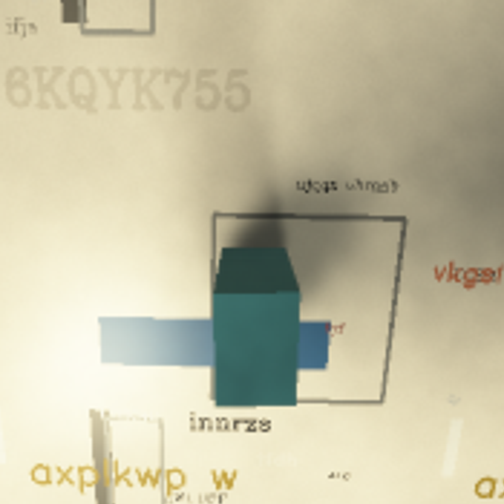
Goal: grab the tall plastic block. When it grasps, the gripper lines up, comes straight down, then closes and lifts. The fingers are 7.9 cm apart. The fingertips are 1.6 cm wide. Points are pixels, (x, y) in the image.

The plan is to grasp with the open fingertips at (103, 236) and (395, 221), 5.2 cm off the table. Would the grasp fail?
Yes.
